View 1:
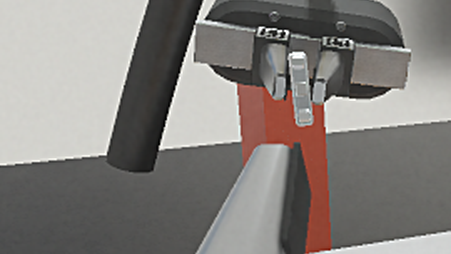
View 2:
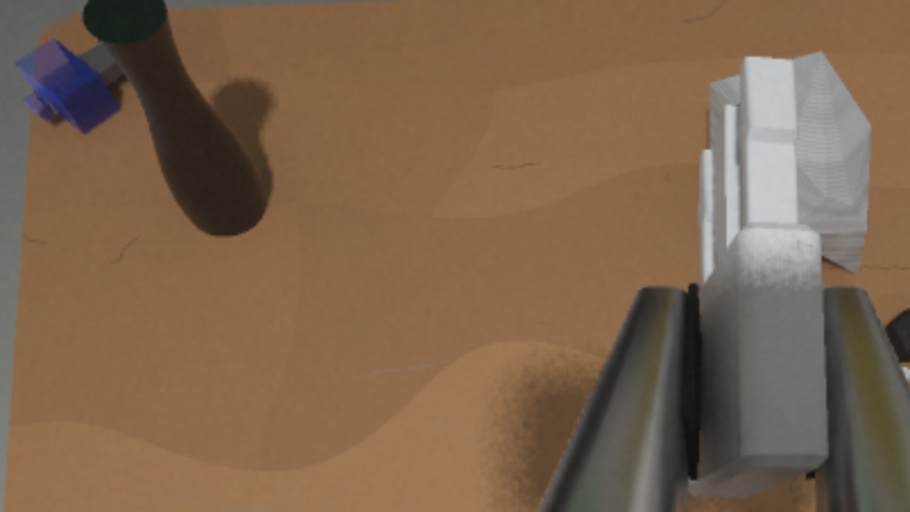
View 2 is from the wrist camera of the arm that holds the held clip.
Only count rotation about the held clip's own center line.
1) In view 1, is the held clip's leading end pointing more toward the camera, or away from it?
toward
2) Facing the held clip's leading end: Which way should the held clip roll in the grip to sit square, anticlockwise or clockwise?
clockwise
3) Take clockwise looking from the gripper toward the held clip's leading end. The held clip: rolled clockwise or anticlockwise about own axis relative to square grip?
clockwise
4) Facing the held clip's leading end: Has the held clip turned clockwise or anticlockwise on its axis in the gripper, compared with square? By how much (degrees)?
anticlockwise, 12.7°
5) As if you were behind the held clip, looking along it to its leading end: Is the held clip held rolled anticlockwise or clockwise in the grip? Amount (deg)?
clockwise, 12.7°
